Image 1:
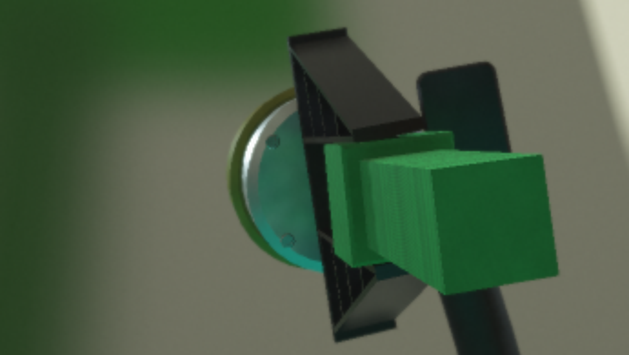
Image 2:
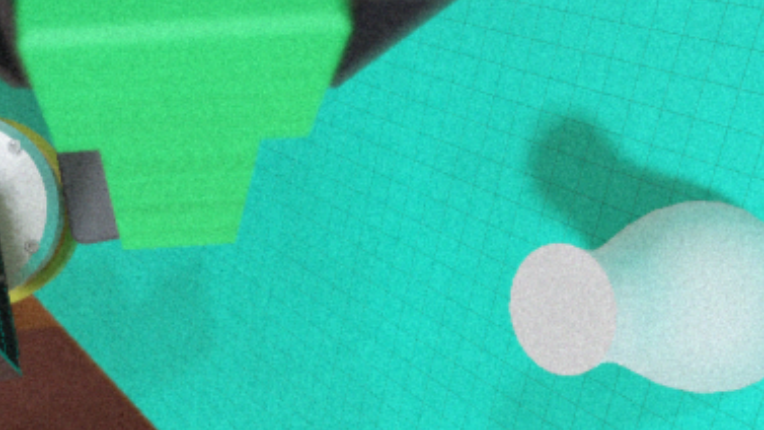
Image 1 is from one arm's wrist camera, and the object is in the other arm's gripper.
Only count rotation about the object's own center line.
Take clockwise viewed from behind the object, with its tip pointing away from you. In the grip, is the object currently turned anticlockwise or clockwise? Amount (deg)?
4° anticlockwise
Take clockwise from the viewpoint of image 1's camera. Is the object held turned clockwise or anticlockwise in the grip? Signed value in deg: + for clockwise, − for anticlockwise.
4
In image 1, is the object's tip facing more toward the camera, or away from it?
toward
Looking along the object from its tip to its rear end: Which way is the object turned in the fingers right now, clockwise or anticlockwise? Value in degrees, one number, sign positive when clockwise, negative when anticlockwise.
4
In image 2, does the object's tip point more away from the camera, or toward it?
away
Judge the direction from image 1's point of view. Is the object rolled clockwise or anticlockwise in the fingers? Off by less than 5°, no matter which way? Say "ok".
ok
